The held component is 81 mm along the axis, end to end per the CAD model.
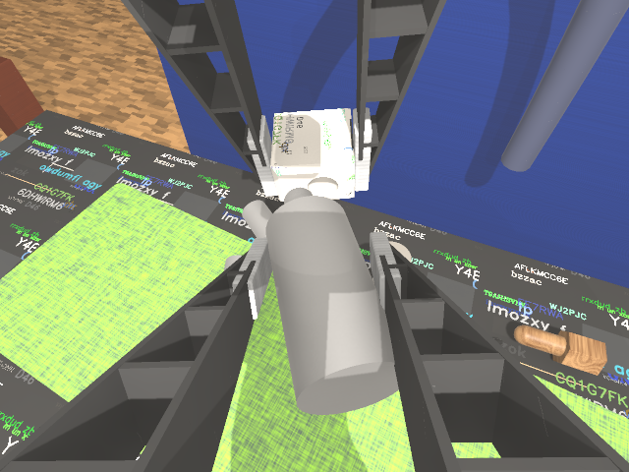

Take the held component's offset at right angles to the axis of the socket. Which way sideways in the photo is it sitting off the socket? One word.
left
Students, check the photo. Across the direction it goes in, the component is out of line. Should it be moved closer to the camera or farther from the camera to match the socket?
Closer
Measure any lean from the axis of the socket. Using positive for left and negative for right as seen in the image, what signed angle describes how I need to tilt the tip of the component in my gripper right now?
-12°
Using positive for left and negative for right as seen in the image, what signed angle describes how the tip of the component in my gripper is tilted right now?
12°
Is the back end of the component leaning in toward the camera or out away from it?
toward
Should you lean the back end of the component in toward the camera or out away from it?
away
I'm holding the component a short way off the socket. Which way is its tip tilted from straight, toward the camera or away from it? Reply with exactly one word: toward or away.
away
